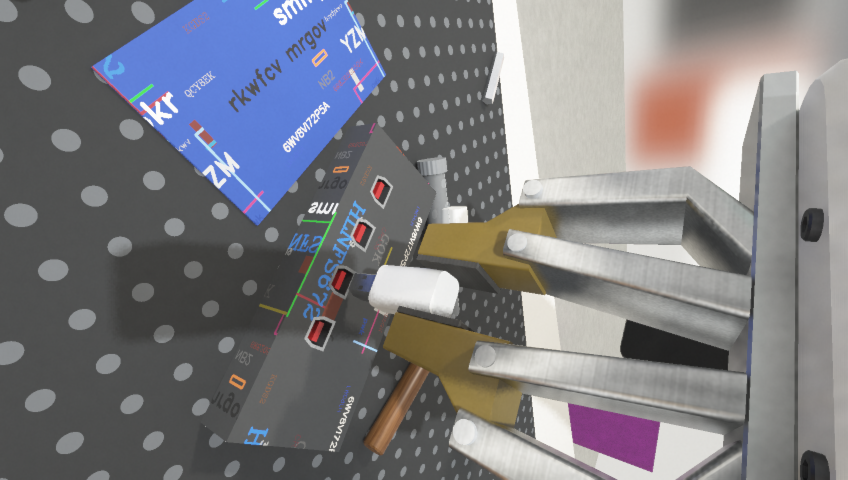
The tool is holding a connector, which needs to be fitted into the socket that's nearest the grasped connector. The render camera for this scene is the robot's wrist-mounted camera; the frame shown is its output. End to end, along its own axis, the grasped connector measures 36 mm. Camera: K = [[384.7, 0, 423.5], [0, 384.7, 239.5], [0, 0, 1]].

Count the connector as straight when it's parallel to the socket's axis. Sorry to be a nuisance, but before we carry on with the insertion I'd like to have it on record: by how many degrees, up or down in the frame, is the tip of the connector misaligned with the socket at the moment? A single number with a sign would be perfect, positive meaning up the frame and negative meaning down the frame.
-3°
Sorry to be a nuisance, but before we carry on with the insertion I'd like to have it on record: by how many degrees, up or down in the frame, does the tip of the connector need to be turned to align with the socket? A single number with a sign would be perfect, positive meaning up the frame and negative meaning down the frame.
+3°
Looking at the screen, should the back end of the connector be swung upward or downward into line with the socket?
downward
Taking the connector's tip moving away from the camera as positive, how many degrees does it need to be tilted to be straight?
-5°
